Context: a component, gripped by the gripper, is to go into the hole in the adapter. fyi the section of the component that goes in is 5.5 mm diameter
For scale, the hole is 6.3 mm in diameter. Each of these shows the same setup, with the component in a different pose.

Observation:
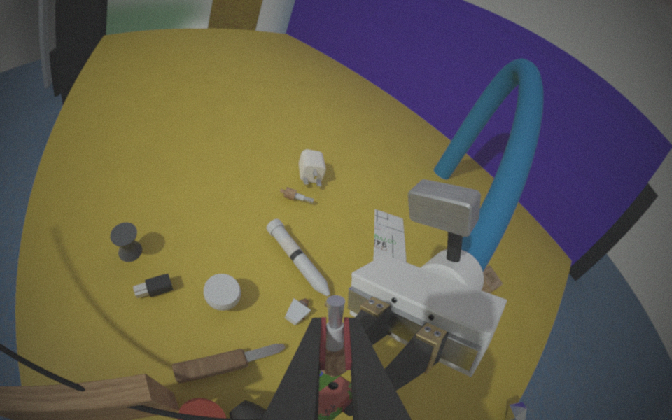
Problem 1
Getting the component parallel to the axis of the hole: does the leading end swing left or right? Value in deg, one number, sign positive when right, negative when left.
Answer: +1

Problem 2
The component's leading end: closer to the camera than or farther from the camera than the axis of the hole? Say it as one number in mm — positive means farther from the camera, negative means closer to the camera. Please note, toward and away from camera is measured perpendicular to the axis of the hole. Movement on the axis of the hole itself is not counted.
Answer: 0

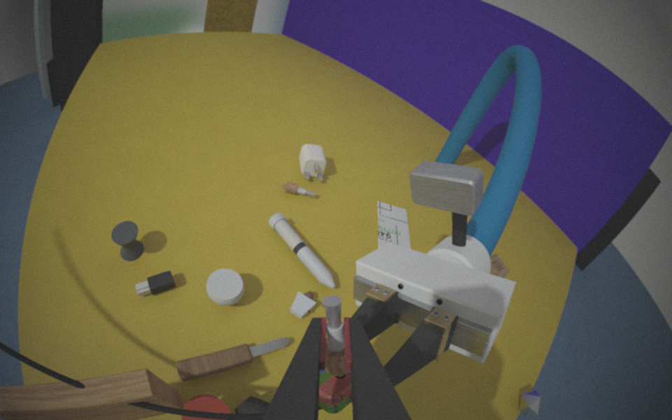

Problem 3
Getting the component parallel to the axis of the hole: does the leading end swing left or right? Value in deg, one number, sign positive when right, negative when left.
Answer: -3

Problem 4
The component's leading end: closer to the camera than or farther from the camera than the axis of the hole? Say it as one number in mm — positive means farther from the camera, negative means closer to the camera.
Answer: 0

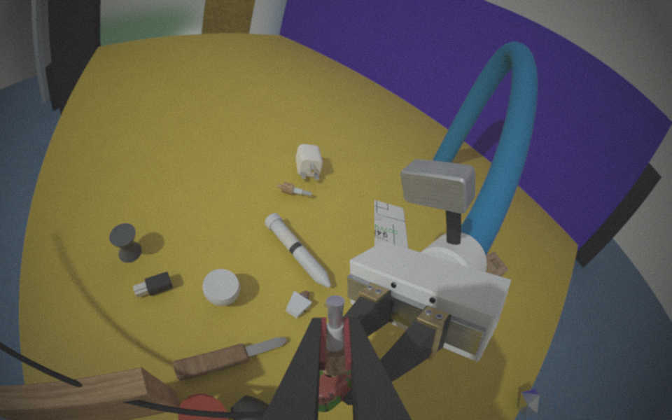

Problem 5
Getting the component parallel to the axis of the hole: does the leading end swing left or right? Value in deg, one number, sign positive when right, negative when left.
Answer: +3

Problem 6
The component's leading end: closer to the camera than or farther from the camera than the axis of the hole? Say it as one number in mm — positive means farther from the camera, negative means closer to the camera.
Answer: -1

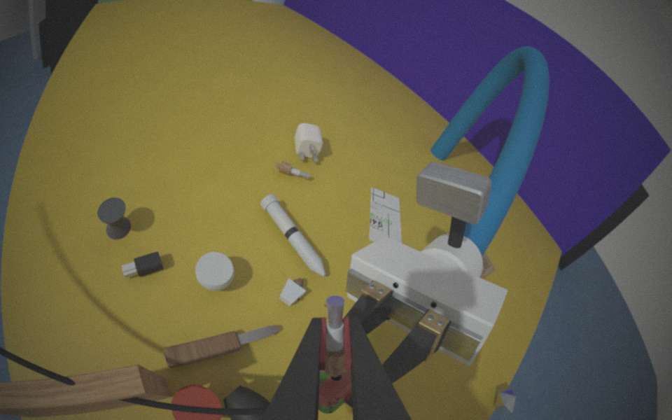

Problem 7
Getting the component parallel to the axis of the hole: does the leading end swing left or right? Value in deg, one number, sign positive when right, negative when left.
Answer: -4

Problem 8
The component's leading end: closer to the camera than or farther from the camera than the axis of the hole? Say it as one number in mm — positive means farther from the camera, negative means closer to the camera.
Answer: 0
